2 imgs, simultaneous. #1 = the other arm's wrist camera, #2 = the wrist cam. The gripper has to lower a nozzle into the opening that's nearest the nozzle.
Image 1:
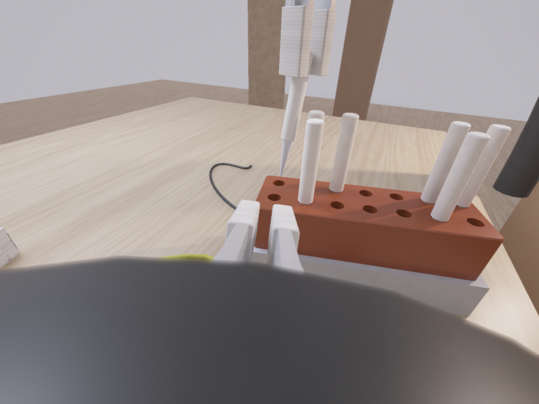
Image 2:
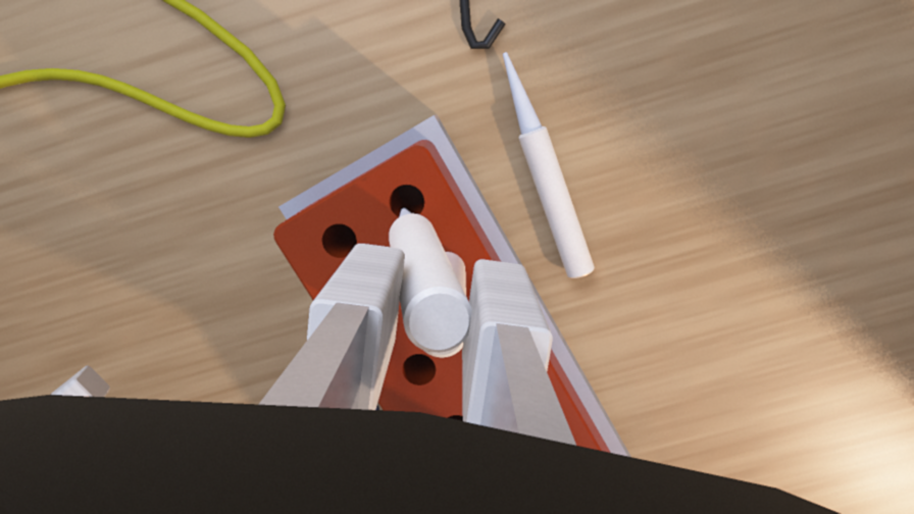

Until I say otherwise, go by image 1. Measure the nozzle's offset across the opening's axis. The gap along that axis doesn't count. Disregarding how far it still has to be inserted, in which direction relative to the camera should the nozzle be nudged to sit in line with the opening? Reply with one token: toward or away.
away

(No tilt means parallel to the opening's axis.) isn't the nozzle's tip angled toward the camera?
yes

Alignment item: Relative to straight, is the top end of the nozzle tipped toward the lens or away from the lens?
The top end is tipped 5° away from the lens.

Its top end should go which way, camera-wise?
Toward the camera.

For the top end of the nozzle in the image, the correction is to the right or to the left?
left

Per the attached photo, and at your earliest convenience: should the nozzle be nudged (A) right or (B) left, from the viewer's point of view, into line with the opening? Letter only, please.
B

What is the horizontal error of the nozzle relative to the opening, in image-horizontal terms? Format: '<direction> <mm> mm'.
right 1.4 mm
